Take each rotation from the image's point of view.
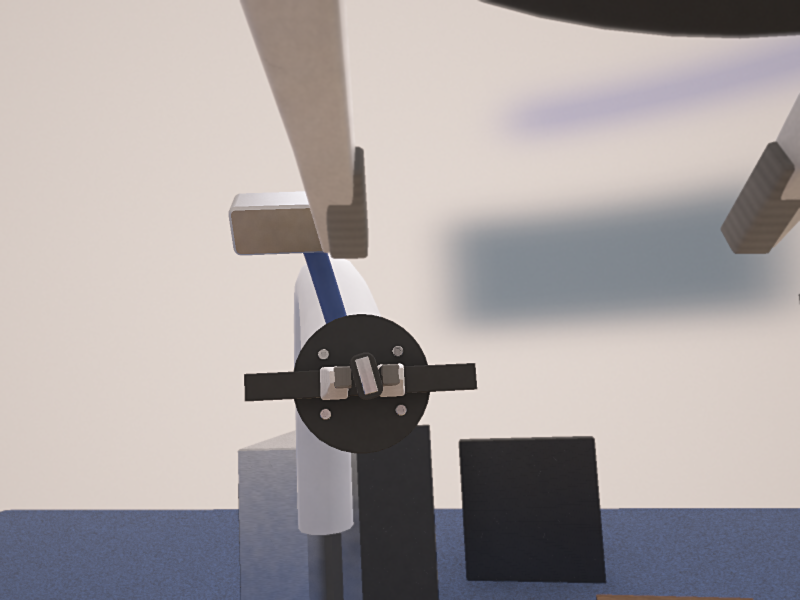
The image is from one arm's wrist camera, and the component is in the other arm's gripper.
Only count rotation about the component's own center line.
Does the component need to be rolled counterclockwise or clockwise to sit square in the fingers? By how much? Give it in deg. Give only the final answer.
13 degrees clockwise

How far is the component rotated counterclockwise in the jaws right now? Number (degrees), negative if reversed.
13
